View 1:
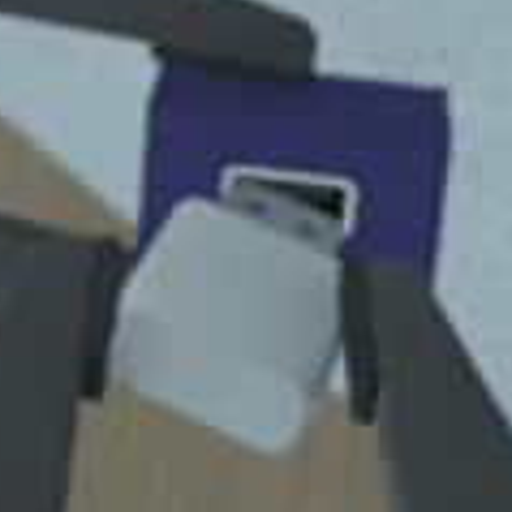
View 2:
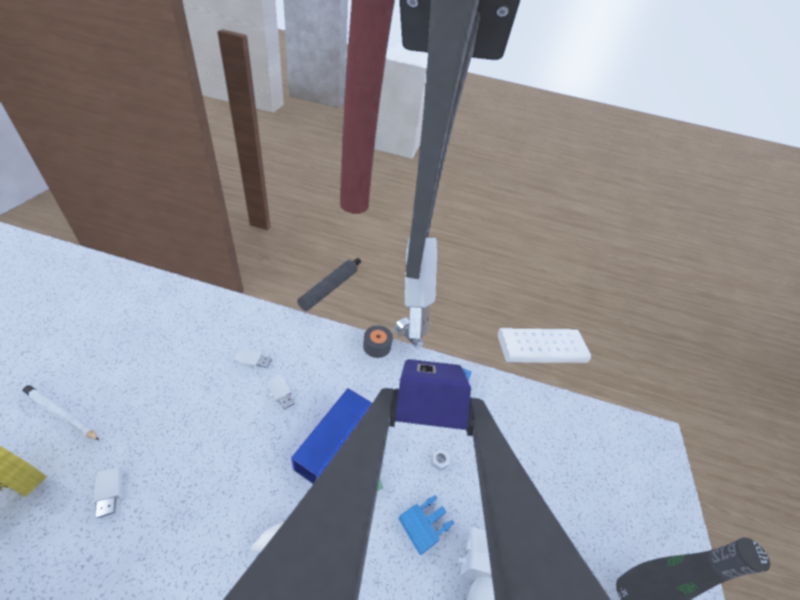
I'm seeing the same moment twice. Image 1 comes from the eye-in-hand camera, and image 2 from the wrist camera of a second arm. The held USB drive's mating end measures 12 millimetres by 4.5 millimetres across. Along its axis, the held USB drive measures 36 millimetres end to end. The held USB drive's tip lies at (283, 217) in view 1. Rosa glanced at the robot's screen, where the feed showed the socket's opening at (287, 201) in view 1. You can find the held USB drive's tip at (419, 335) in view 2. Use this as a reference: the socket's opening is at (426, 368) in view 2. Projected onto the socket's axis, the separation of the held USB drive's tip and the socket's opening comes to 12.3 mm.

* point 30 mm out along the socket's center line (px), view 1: (270, 342)
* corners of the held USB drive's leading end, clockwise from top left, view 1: (236, 174), (346, 223), (330, 261), (221, 212)
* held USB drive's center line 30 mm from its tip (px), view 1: (221, 346)
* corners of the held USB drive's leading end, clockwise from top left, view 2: (408, 338), (418, 331), (429, 332), (420, 339)
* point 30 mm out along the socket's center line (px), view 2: (434, 289)
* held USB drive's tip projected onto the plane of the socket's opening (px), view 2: (416, 367)
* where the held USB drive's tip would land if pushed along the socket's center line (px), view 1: (289, 167)

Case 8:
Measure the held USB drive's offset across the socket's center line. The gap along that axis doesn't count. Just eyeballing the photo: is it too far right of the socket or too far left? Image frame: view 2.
It's too far left.

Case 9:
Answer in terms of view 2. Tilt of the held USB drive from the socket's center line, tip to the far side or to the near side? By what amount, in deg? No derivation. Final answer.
far side, 7°

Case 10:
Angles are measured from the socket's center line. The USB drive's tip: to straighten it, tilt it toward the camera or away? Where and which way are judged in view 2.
Toward, by 7°.

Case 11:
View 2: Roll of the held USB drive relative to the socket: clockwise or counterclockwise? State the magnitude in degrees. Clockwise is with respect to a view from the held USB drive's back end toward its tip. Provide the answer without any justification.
clockwise, 15°

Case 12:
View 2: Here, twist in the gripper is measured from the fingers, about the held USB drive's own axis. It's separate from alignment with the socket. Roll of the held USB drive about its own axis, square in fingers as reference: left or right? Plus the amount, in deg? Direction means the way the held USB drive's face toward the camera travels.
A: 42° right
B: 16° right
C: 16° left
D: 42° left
C

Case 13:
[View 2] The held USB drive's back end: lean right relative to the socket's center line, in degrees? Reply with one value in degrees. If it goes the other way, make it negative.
-4

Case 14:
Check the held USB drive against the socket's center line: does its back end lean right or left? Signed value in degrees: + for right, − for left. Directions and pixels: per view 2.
-4

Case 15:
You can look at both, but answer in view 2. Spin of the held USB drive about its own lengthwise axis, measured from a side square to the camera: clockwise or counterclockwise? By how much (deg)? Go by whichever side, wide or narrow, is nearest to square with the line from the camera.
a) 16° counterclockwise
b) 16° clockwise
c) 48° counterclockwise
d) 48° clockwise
b

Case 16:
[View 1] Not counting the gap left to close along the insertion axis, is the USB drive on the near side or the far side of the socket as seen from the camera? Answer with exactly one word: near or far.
near

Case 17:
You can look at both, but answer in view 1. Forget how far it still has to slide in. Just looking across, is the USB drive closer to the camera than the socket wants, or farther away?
closer
